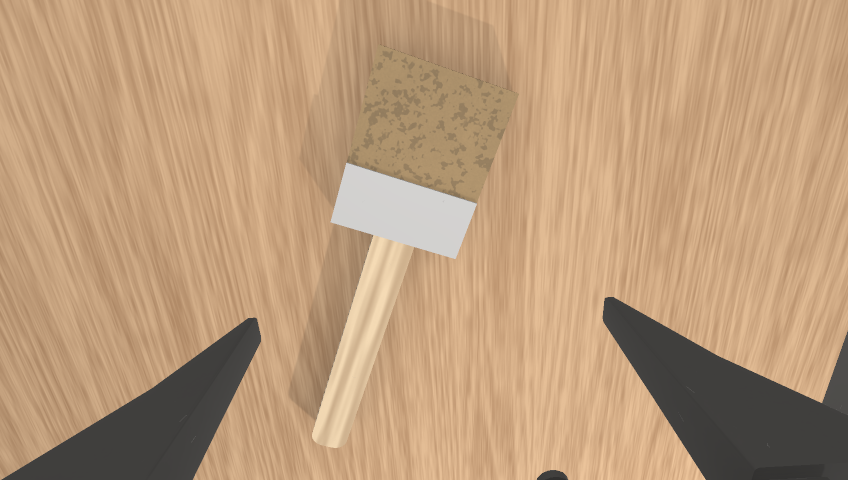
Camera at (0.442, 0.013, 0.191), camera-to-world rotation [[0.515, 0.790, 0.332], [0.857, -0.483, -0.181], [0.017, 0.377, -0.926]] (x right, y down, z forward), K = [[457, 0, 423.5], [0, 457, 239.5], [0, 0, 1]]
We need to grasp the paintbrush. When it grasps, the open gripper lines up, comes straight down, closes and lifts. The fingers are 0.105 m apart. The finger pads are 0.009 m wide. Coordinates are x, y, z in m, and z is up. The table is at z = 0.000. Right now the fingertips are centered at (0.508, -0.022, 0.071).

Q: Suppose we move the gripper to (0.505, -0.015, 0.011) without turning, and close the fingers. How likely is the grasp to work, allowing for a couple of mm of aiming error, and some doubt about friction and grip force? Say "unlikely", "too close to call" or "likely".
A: too close to call

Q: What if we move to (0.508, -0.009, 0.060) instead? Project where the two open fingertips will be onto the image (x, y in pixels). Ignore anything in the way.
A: (302, 291) and (629, 272)

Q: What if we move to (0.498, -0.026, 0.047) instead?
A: (252, 274) and (554, 256)

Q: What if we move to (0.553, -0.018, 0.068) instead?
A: (355, 413) and (663, 396)

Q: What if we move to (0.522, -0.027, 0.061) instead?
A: (283, 349) and (594, 331)

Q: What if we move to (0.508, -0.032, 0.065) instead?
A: (241, 330) and (568, 311)

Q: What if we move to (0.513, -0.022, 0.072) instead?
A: (268, 343) and (612, 323)
